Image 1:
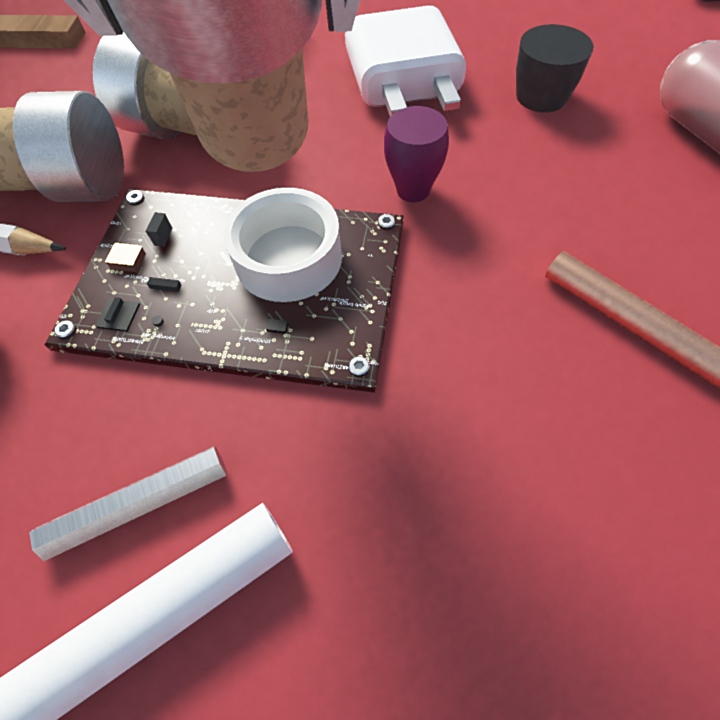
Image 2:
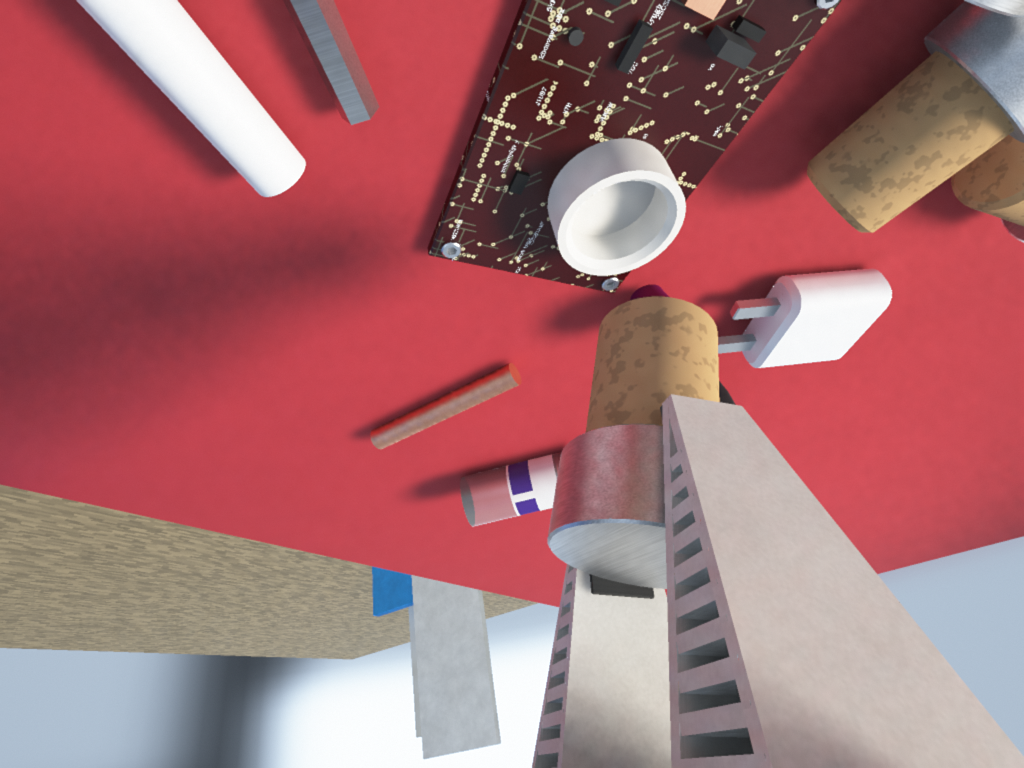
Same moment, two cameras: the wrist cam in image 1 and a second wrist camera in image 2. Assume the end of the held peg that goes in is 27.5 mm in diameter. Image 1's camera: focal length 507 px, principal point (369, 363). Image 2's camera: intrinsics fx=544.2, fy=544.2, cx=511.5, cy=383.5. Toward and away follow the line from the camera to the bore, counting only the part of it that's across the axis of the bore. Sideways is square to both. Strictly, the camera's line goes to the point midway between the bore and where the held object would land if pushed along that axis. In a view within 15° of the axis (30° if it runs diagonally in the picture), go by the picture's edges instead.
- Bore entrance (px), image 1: (281, 228)
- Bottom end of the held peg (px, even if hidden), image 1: (253, 125)
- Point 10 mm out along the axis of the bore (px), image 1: (275, 204)
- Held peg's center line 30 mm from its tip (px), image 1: (228, 26)
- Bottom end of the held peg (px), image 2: (656, 330)
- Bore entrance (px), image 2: (621, 228)
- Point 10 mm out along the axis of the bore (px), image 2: (631, 252)
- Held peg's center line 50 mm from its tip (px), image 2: (645, 529)
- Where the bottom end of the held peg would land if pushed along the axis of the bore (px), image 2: (615, 227)
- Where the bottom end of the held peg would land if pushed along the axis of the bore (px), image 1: (280, 232)
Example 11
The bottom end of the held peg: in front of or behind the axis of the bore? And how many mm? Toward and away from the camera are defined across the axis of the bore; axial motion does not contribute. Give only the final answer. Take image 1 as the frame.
In front, 1.8 mm
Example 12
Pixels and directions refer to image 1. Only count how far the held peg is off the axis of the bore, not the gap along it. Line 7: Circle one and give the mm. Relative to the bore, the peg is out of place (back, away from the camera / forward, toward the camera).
Forward, toward the camera, 1.8 mm
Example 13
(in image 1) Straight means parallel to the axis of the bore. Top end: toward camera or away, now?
toward
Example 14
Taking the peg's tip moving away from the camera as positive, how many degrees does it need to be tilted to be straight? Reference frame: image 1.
-20.2°
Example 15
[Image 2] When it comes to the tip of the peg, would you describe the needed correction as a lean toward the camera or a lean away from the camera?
Toward
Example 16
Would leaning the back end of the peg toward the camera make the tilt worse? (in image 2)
Yes
